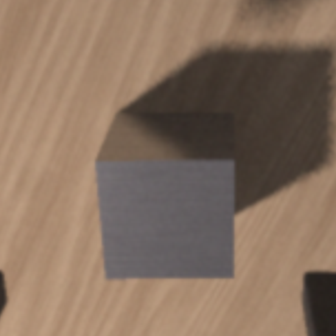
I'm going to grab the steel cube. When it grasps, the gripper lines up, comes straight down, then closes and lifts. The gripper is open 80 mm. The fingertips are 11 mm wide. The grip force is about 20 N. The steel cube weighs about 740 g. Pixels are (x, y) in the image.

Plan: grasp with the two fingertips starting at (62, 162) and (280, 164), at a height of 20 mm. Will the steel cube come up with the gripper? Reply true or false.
true
